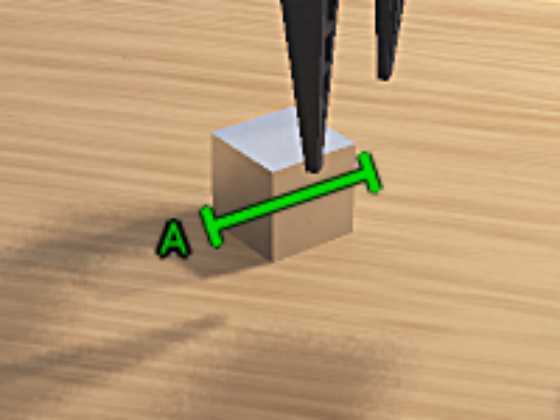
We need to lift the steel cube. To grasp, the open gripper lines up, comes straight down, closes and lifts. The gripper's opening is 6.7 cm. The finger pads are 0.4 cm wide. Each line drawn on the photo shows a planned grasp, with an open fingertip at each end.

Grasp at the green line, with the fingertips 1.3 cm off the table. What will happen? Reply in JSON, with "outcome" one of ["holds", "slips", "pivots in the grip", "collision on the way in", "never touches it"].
{"outcome": "holds"}
